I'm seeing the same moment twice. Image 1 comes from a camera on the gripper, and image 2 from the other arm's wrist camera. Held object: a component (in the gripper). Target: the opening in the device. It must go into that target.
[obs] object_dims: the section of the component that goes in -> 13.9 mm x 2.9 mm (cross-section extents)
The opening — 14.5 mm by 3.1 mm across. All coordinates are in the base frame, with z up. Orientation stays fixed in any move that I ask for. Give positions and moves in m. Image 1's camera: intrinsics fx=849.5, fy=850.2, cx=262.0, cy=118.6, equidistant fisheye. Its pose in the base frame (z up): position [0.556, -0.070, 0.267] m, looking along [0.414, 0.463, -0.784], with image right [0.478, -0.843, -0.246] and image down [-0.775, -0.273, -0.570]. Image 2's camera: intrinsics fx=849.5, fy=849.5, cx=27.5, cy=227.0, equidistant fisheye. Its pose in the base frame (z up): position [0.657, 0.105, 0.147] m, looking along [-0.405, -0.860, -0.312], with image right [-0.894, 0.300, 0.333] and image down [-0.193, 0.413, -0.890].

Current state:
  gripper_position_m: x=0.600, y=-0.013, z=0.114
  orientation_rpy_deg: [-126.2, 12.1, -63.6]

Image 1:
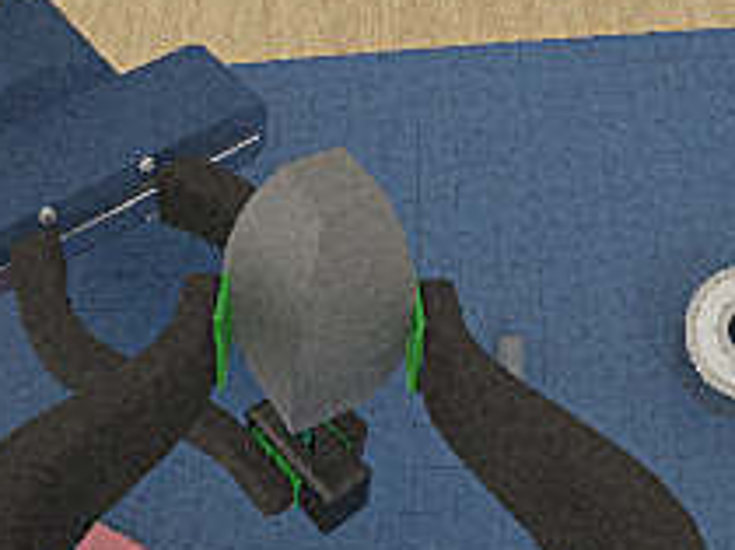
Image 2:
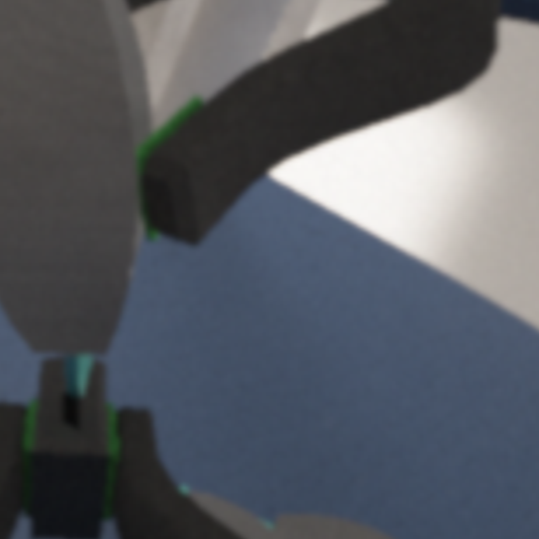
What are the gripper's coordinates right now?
x=0.600, y=-0.013, z=0.114
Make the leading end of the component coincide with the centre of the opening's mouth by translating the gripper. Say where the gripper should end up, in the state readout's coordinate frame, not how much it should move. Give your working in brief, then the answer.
Now at x=0.600, y=-0.013, z=0.114
Move by x=0.000, y=0.001, z=-0.005
x: 0.600 + 0.000 = 0.600
y: -0.013 + 0.001 = -0.012
z: 0.114 - 0.005 = 0.109
Answer: x=0.600, y=-0.012, z=0.109
